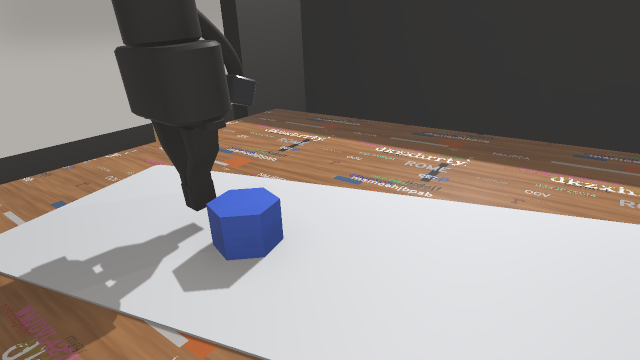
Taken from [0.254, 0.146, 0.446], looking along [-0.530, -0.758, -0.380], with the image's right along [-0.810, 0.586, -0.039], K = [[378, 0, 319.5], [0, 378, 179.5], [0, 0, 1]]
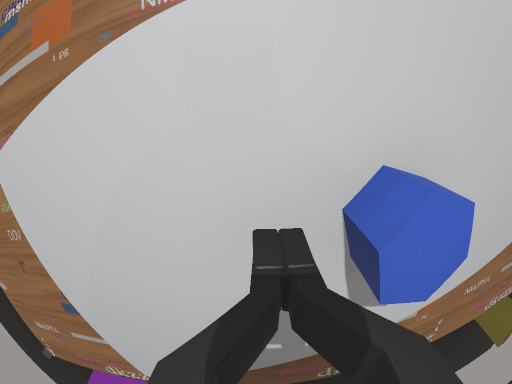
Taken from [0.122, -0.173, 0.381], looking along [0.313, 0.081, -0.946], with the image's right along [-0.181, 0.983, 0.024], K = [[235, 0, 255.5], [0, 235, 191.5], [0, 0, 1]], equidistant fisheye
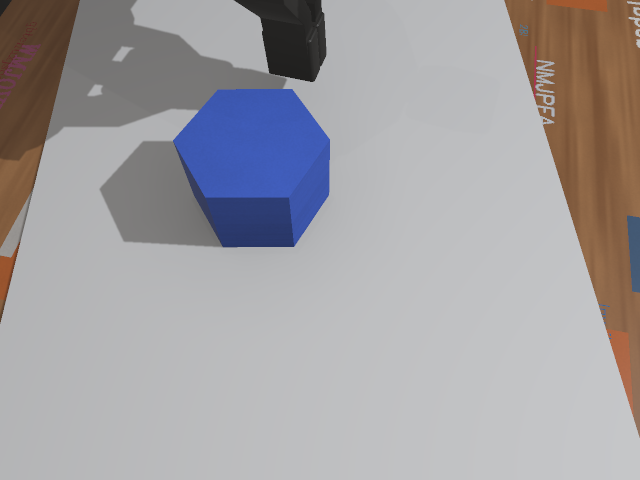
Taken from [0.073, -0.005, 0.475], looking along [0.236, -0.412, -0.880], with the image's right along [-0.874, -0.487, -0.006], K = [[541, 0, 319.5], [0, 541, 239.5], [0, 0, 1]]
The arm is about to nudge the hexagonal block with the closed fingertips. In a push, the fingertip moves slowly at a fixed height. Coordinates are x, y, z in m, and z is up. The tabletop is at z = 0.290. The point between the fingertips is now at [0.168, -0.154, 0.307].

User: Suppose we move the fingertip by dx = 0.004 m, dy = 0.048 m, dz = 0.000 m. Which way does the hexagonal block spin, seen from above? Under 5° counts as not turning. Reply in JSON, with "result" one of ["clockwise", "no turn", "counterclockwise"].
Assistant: {"result": "counterclockwise"}

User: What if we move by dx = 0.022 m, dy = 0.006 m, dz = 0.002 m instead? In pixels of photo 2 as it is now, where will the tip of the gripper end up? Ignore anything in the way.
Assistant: [279, 297]

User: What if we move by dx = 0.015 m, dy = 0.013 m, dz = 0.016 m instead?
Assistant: [306, 311]

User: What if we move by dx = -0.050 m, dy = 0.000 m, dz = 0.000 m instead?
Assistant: [308, 117]

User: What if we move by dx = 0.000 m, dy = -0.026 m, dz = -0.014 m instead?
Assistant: [214, 224]

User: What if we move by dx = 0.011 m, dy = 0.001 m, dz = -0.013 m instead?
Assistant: [271, 256]

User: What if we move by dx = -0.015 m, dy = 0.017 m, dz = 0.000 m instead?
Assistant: [329, 221]
